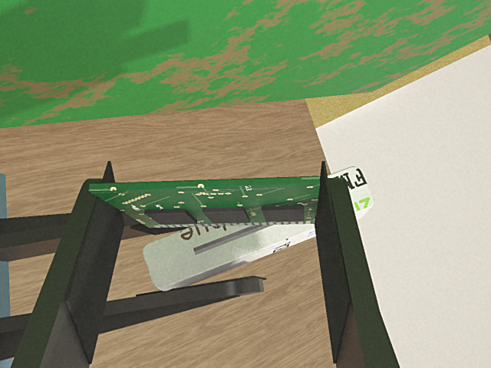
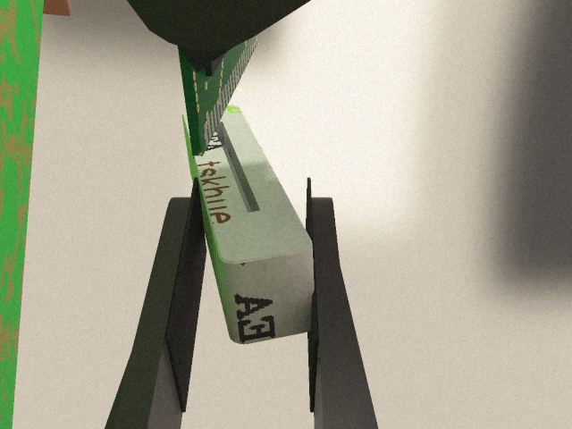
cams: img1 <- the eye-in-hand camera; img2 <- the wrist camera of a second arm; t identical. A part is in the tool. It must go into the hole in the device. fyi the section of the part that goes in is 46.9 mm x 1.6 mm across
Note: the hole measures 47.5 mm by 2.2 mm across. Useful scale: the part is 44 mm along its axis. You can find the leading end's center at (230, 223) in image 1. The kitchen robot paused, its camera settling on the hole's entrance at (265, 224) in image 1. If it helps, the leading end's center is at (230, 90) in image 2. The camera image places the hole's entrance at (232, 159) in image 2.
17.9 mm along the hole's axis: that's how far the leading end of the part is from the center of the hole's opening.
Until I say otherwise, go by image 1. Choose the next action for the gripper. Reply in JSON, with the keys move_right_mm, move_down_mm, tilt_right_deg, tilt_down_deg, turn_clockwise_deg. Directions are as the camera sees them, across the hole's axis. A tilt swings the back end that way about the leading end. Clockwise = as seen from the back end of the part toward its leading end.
{"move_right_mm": 10.4, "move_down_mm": -3.7, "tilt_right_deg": 6, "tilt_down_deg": -3, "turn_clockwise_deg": -21}
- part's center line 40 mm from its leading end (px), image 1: (205, 188)
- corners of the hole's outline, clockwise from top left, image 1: (193, 248), (332, 194), (335, 201), (195, 254)
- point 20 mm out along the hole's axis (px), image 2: (222, 63)
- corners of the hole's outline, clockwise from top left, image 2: (213, 122), (222, 121), (260, 210), (247, 212)
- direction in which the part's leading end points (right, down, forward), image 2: [0.03, 0.82, 0.58]
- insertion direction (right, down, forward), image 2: [0.06, 0.88, 0.48]
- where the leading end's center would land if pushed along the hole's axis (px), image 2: (240, 181)
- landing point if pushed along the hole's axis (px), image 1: (232, 235)
